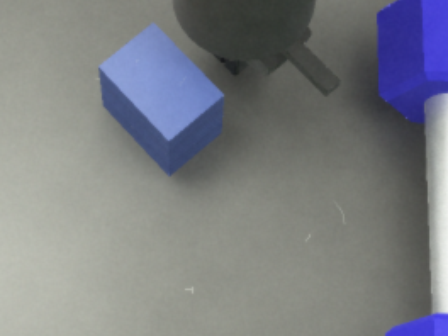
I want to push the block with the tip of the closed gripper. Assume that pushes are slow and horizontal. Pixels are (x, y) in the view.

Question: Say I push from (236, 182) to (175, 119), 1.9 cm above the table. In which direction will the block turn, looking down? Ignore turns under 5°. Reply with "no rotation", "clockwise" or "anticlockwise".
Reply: no rotation
